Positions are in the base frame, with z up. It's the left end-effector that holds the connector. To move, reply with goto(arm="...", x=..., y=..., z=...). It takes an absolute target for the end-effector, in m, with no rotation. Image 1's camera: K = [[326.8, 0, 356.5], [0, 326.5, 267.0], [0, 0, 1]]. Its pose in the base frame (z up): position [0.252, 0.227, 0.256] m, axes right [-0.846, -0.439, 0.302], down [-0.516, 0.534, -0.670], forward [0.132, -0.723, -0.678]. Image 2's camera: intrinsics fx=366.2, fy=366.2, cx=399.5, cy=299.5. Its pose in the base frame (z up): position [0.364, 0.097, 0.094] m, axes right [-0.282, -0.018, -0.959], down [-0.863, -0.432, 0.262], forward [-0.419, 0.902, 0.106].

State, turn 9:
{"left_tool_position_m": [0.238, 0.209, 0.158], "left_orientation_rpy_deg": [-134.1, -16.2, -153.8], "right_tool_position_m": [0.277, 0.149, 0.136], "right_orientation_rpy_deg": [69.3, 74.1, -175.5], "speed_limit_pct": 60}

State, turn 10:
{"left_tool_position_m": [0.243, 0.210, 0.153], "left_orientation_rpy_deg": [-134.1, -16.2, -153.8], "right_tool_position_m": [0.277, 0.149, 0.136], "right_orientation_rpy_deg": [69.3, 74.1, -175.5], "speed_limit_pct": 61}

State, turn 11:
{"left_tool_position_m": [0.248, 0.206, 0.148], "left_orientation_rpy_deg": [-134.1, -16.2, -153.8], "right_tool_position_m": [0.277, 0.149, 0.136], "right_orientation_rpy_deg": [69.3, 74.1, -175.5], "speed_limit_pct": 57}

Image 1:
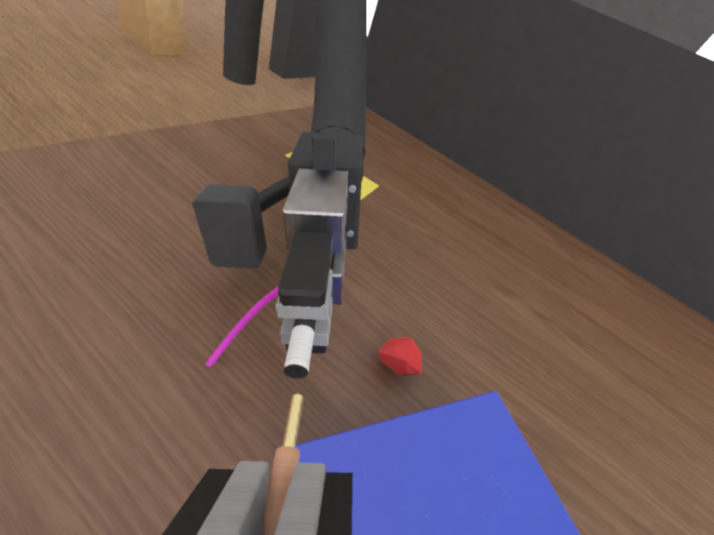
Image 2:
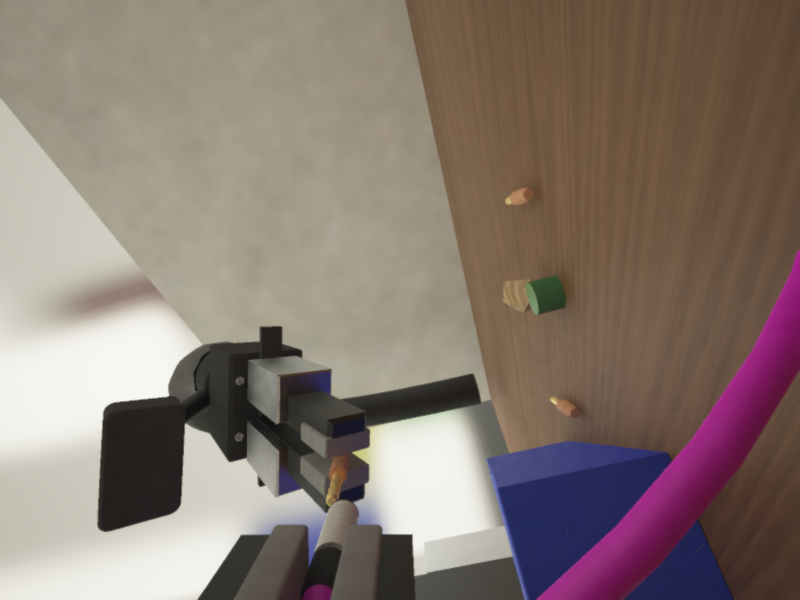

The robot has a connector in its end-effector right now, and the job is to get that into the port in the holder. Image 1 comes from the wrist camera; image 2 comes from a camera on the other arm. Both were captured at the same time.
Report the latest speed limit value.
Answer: 57%
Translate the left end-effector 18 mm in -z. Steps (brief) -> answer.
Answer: Now at [0.248, 0.206, 0.148]
Move by [0.000, 0.000, -0.018]
x: 0.248 + 0.000 = 0.248
y: 0.206 + 0.000 = 0.206
z: 0.148 - 0.018 = 0.130
So: goto(arm="left", x=0.248, y=0.206, z=0.130)
